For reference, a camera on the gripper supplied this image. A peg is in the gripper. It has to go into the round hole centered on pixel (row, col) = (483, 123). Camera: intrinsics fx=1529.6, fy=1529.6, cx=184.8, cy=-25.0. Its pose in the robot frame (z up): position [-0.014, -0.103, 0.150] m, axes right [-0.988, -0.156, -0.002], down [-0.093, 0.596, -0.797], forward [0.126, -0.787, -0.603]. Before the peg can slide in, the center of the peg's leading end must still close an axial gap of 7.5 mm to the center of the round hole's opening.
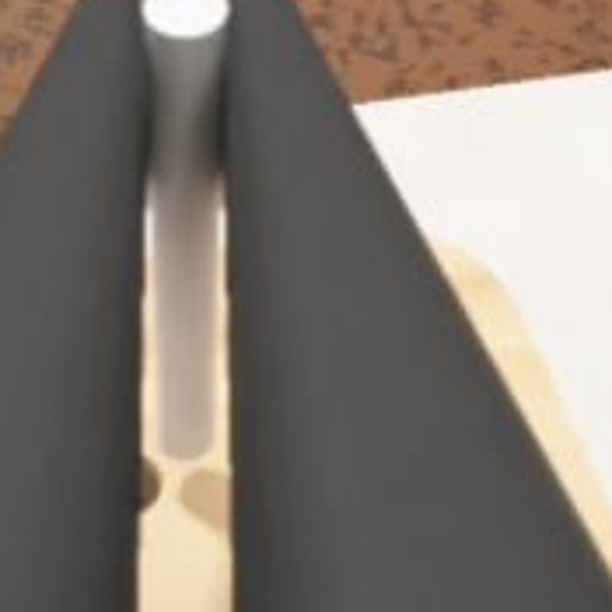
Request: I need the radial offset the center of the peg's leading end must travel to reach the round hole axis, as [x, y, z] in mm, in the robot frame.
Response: [5.7, 0.9, 0.0]

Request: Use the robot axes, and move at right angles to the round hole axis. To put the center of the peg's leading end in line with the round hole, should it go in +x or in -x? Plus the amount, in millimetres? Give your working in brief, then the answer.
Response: Move right ≈ -5.8 mm, along [-0.98, -0.19, 0.00]
Move away from the camera ≈ 0.2 mm, along [0.19, -0.98, 0.00]
x: -5.8 × -0.98 + 0.2 × 0.19 = 5.7 mm
Answer: +x, 5.7 mm

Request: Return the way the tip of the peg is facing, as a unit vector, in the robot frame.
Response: [0.01, -0.06, -1.00]

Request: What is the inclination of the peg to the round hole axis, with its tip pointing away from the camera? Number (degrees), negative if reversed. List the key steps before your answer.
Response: If it were straight, the peg would be seen about 36° from end-on
It's seen about 33° from end-on
Its top leans 36 - 33 = 3° toward the camera, so its tip points away from the camera
Answer: +3

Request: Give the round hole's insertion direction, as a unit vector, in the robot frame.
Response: [0.00, 0.00, -1.00]

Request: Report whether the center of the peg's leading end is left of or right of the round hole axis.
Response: Right

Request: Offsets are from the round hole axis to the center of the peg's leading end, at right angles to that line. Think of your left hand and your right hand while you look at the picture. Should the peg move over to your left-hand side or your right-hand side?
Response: It should move over to the left-hand side.

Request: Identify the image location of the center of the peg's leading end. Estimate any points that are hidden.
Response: (185, 434)

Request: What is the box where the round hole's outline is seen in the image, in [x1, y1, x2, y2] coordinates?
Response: [84, 450, 162, 517]

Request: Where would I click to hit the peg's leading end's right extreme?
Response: (215, 433)

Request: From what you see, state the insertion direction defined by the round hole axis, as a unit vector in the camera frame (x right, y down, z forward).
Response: [0.00, 0.80, 0.60]

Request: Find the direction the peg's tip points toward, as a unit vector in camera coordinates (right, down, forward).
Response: [0.00, 0.76, 0.65]

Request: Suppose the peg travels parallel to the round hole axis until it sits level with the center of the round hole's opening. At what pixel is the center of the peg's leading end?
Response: (185, 483)
